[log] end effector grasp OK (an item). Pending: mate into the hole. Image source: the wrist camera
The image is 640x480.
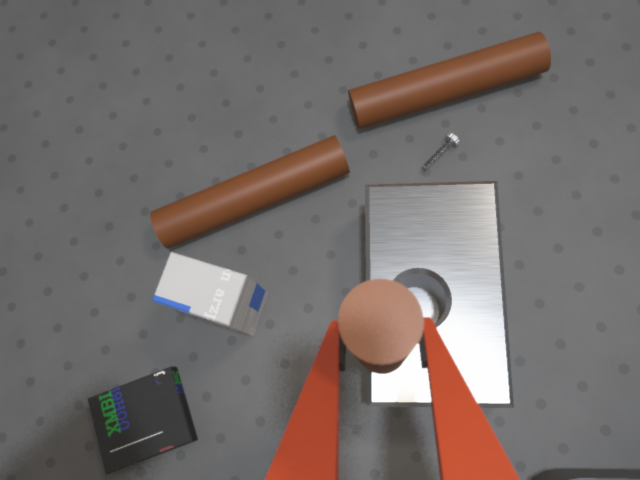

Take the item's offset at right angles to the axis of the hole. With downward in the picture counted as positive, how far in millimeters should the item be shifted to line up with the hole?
-19 mm
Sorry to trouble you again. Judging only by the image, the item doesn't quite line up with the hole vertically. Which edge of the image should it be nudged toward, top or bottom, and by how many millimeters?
Top, 19 mm
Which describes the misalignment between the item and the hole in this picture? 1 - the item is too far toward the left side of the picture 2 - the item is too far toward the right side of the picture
1
